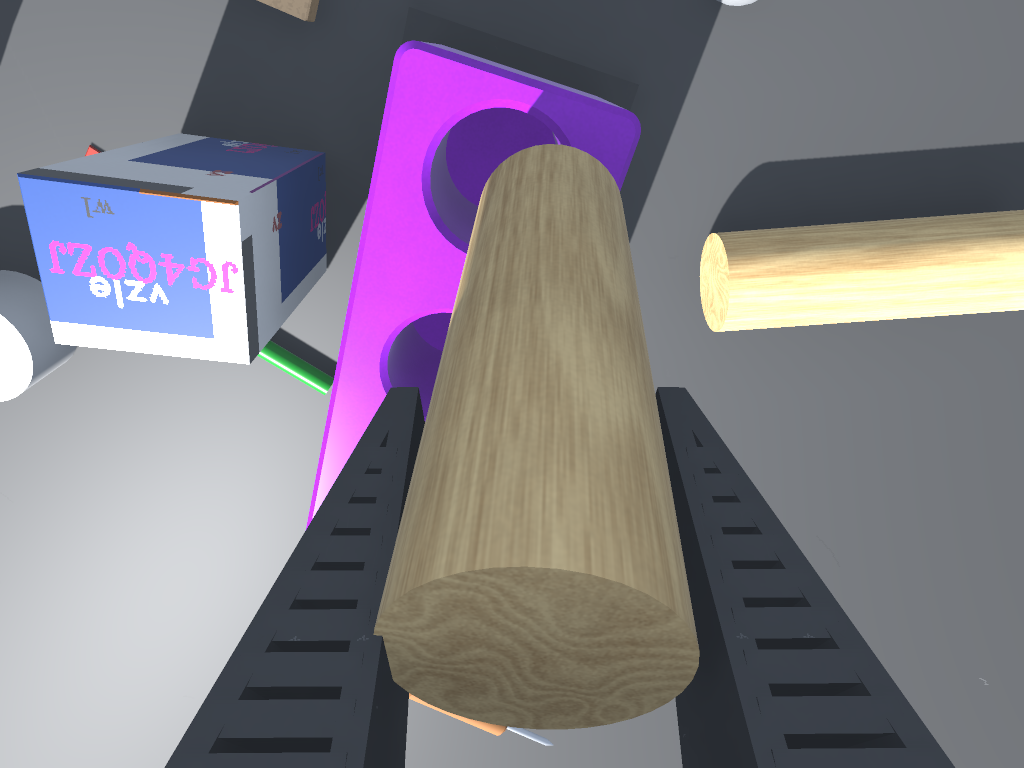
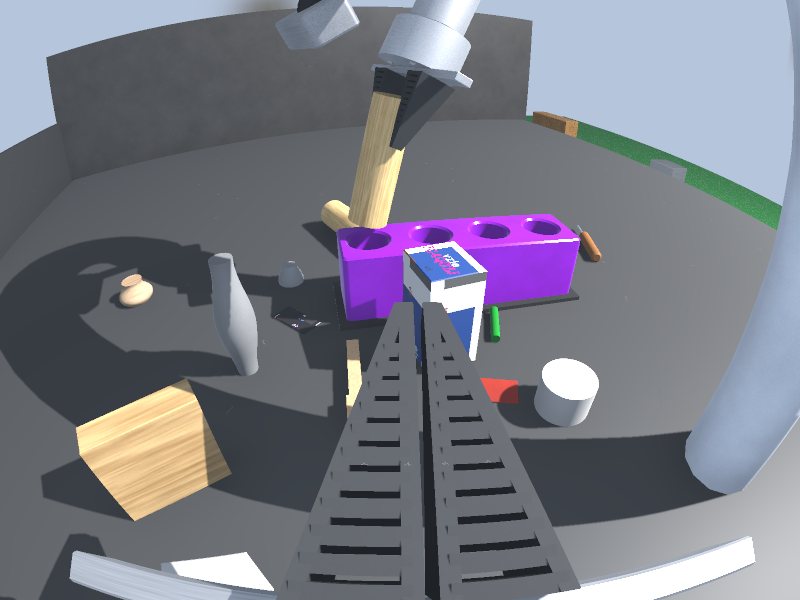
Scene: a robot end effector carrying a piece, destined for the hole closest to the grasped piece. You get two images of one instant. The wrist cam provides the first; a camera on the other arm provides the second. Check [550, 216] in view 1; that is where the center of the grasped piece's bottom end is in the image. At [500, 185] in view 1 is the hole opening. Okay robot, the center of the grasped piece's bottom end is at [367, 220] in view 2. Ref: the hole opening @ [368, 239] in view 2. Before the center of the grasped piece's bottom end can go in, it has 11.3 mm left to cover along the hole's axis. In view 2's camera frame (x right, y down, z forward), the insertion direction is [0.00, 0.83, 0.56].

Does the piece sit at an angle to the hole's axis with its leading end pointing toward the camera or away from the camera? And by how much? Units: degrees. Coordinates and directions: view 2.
toward, 1.0°
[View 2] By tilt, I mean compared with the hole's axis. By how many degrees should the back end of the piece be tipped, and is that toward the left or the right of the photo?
12.7°, toward the left.
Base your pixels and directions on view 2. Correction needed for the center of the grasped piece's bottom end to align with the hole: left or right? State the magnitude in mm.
0 mm
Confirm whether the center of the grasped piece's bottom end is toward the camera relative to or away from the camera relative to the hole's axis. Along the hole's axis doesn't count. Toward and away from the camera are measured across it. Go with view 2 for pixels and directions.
away
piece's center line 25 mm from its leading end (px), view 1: [548, 273]
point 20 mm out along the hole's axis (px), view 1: [500, 203]
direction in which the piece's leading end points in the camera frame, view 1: [0.06, -0.64, 0.77]
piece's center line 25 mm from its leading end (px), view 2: [373, 190]
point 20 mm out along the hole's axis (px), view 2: [367, 215]
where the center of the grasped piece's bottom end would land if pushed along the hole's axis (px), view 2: [367, 233]
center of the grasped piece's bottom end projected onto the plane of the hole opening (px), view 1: [547, 205]
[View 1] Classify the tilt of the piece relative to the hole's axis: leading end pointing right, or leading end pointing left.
right
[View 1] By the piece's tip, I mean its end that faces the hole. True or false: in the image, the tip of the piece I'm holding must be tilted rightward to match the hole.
False
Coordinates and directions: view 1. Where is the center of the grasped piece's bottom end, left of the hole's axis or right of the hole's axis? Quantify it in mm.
right, 11 mm
